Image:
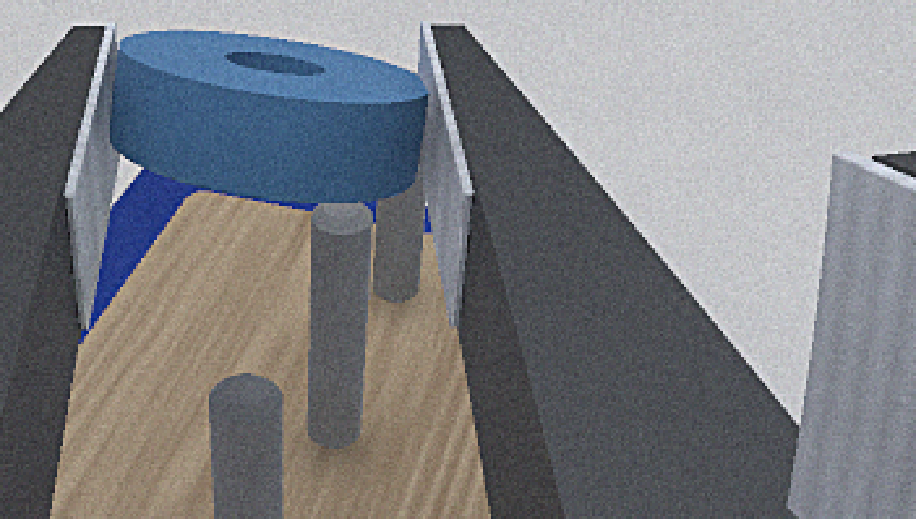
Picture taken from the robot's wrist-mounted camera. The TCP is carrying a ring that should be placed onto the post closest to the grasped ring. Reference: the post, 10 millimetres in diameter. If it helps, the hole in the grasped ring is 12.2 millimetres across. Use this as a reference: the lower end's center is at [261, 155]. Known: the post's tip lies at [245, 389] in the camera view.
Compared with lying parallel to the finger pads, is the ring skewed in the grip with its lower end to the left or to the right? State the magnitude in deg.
8° left
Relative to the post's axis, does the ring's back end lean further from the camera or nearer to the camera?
Further
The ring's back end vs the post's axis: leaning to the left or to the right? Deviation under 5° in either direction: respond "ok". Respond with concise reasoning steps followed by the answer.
Lower end at [261, 155]
10 mm back along its center line: [273, 75]
If it were straight, that would be at [261, 83]
The difference has a component of 12.7 px to the right
At about 8.44 px/mm, that's 12.7 / 8.44 = 1.5 mm
Its back end leans asin(1.5 / 10) = 9° that way, so its lower end points to the left
So: Right
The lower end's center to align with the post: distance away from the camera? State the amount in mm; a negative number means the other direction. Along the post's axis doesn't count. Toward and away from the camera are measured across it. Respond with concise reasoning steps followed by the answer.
Lower end at [261, 155], post at [245, 389]
Gap along the axis ≈ 33.7 mm
Pushed straight on, it lands at [263, 362]
Its miss has a component of 26.5 px further from the camera
Scale that way ≈ 4.96 px/mm
Offset = 26.5 / 4.96 = 5.3 mm
So: -5.3
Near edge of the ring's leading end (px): [272, 201]
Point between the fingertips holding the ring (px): [268, 81]
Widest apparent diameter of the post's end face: 47 px
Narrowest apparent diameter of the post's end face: 32 px
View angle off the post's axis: 47°
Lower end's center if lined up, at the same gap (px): [241, 179]
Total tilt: 20°
